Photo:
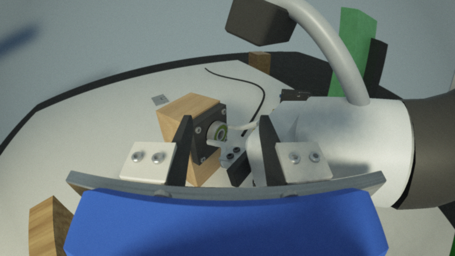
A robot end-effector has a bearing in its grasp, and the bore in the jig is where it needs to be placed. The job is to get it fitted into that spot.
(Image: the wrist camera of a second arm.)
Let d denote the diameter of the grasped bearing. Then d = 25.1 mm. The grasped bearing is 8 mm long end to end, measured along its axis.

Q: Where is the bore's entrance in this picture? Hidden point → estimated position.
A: [213, 132]
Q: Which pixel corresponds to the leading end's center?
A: [214, 132]
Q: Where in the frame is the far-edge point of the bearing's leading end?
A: [220, 134]
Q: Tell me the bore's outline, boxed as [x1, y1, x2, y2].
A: [205, 120, 221, 143]
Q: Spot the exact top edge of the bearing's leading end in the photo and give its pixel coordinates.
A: [219, 121]
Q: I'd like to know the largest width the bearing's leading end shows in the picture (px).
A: 25 px
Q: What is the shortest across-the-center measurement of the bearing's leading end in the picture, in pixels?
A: 13 px
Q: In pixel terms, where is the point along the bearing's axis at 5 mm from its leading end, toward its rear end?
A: [218, 134]
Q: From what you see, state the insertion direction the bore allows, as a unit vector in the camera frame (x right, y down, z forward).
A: [-0.81, -0.32, 0.49]
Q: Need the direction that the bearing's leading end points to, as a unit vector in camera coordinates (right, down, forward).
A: [-0.81, -0.32, 0.49]
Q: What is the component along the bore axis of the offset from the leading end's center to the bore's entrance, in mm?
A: 1.3 mm
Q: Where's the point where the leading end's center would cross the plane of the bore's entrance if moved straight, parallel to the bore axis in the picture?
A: [213, 132]
